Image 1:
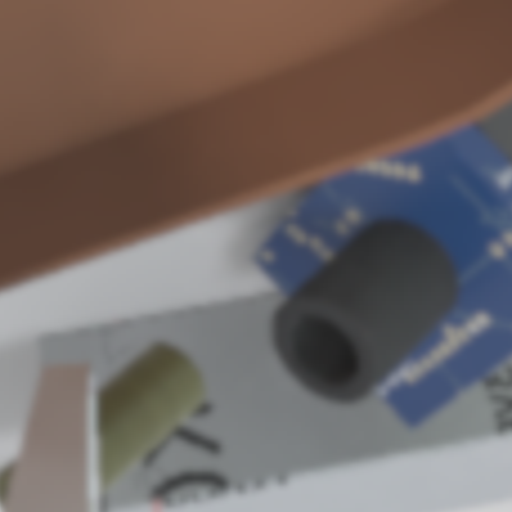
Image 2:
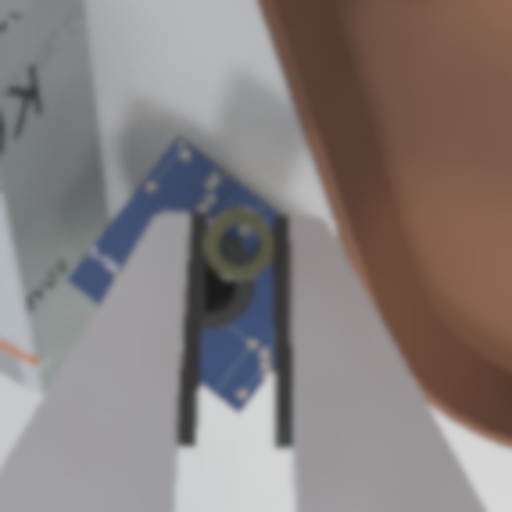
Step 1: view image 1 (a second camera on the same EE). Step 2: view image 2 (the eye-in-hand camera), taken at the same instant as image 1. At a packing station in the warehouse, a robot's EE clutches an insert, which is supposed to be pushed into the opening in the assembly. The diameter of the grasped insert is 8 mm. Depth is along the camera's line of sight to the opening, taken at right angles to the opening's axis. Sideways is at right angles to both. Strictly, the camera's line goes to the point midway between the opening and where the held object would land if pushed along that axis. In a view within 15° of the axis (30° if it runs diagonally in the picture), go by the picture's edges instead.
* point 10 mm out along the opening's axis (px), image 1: [269, 403]
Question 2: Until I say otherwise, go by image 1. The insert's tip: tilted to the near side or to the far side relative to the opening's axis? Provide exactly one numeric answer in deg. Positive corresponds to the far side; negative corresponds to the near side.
0
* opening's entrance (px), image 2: [208, 283]
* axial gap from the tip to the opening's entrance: 0.0157 m
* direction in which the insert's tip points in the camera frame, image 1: [0.63, -0.55, 0.55]
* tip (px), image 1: [173, 376]
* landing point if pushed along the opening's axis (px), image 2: [240, 230]
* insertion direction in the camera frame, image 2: [0.00, -0.06, 1.00]
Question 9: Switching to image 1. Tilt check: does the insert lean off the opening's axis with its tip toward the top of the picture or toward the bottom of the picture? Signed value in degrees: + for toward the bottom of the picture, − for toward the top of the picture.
1
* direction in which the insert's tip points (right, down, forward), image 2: [-0.01, -0.04, 1.00]
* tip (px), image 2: [239, 237]
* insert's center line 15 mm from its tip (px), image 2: [239, 242]
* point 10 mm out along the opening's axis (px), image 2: [206, 289]
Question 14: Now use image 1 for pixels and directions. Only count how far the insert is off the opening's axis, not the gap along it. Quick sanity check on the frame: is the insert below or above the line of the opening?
Above
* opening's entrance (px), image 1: [322, 351]
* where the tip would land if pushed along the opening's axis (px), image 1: [261, 296]
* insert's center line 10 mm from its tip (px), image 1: [111, 430]
